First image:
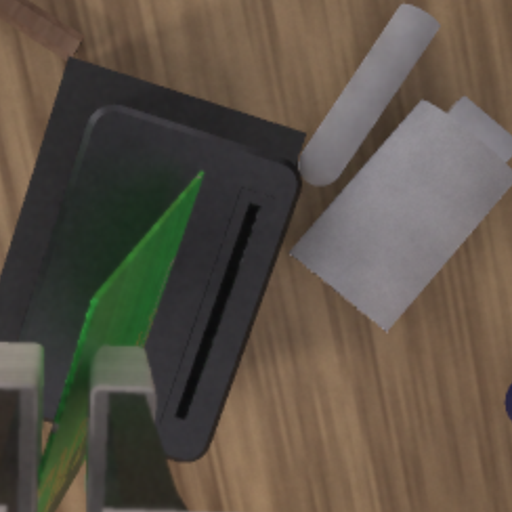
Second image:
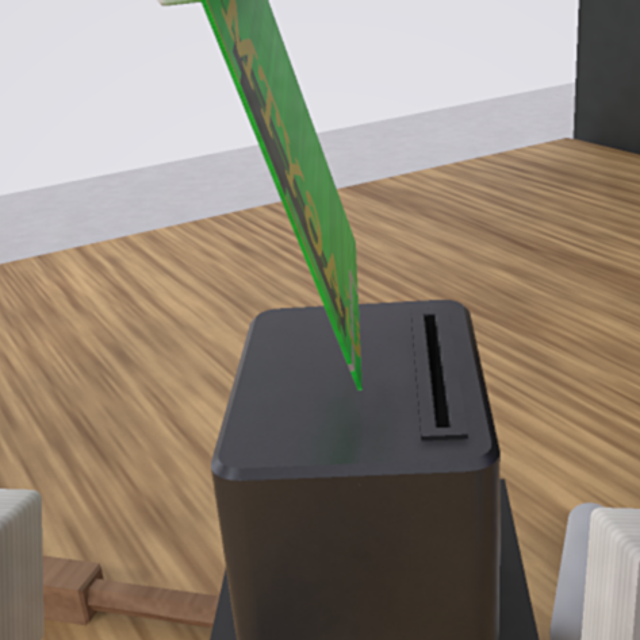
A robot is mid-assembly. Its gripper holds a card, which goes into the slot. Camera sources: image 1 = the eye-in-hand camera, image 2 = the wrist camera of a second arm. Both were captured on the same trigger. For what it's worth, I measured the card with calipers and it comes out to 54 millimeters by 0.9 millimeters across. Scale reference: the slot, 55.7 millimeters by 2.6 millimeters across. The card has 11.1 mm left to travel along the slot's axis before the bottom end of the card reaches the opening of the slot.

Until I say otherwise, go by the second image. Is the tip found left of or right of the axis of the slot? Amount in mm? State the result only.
16.3 mm left

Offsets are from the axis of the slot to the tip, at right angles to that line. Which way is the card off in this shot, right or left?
It's off to the left.

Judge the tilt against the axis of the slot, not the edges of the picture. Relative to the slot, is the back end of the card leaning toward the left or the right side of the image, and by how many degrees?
Toward the left side, 13 degrees

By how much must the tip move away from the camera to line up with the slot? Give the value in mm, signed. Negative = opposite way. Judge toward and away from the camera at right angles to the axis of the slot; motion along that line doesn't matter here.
-5.6

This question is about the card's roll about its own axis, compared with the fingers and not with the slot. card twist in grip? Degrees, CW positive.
+15°

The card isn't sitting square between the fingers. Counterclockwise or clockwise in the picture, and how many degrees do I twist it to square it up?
Counterclockwise, 15°

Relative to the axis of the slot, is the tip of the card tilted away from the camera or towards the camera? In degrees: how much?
13 degrees away

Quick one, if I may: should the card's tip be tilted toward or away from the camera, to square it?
Toward

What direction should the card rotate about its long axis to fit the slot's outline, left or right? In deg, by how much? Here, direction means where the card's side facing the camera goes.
0 degrees
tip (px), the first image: (165, 279)
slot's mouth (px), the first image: (217, 313)
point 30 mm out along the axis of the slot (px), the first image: (238, 343)
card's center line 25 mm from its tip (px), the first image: (140, 317)
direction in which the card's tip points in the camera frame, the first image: [0.30, -0.28, 0.91]
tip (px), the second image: (357, 309)
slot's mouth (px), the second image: (435, 363)
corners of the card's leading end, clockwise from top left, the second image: (352, 246), (356, 245), (362, 385), (358, 386)
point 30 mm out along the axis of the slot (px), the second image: (432, 228)
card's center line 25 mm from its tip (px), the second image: (320, 212)
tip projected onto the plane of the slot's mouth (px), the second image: (360, 356)
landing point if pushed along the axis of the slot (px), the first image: (161, 271)

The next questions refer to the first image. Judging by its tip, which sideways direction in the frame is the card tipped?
Right
